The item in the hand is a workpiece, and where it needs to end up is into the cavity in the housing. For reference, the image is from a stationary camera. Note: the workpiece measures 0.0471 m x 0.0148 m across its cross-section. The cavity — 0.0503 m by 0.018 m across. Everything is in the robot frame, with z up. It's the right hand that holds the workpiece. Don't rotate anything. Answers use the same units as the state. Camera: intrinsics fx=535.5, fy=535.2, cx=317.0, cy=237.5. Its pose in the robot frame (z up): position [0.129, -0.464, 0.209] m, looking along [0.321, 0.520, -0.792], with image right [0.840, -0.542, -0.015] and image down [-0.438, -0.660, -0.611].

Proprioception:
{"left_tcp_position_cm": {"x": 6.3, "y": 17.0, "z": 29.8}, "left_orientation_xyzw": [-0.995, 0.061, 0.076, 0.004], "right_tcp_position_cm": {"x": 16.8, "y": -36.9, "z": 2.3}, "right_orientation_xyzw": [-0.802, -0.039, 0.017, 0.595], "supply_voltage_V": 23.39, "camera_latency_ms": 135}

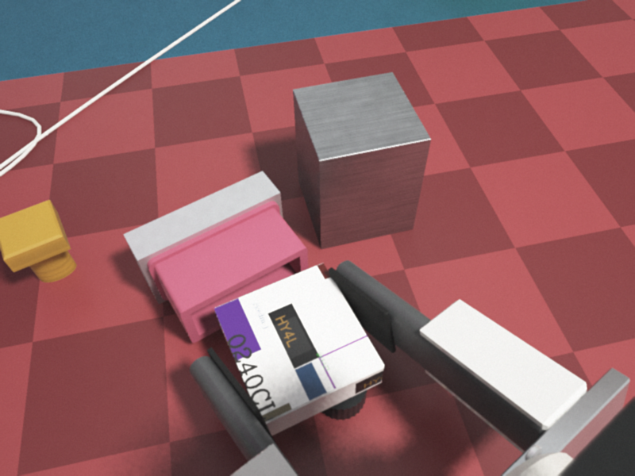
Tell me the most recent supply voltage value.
23.39 V
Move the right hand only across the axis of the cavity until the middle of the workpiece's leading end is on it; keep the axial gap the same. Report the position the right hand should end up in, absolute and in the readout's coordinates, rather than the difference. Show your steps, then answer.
Now at {"x": 16.8, "y": -36.9, "z": 2.3}
Move by {"x": -0.7, "y": 0.0, "z": -0.5}
x: 16.8 - 0.7 = 16.1
y: -36.9 + 0.0 = -36.9
z: 2.3 - 0.5 = 1.8
=> {"x": 16.1, "y": -36.9, "z": 1.8}
